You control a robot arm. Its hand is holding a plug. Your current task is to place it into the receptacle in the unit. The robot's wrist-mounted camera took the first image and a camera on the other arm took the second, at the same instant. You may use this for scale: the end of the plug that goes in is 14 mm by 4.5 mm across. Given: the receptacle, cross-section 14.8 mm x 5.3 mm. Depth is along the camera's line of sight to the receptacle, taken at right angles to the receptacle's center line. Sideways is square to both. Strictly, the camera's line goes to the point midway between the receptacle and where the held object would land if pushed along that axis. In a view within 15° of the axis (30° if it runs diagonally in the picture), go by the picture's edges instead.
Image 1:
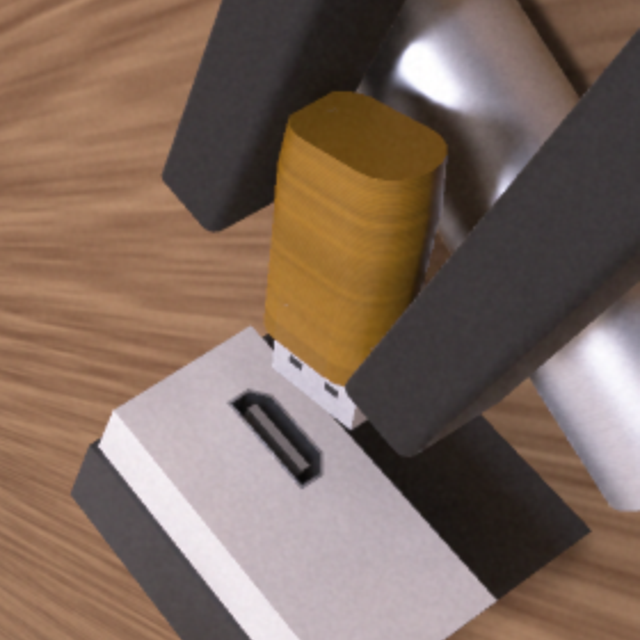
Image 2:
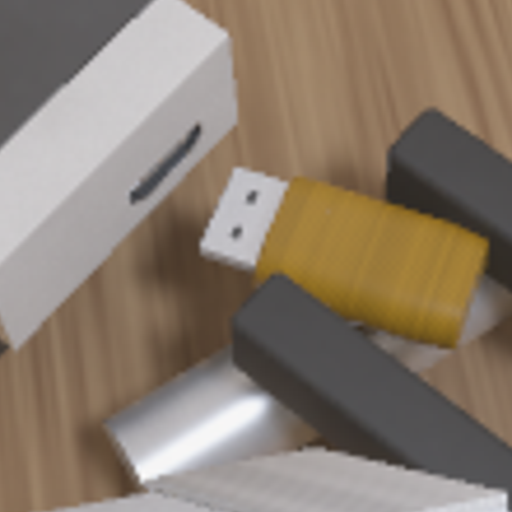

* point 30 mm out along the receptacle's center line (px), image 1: (368, 320)
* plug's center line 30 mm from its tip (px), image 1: (353, 203)

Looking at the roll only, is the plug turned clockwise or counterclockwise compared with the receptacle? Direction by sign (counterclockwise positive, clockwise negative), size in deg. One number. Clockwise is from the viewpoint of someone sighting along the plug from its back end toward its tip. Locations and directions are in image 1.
-2
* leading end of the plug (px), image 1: (323, 390)
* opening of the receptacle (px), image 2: (166, 165)
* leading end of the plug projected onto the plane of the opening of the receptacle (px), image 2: (168, 175)

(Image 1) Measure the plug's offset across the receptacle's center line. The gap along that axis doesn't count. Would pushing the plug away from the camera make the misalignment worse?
Yes

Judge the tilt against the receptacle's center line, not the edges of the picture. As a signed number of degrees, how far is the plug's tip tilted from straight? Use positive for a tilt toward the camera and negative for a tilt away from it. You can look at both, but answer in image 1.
+4°
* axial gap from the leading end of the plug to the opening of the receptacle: 9.8 mm
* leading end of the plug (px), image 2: (218, 213)
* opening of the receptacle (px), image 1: (280, 434)

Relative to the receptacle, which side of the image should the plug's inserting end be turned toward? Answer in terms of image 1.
Left

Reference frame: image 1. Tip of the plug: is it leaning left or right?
Right.
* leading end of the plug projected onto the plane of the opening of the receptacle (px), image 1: (297, 423)

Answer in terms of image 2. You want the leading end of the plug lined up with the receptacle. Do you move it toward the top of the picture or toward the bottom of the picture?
up

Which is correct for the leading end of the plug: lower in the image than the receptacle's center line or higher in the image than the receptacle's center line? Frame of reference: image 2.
lower
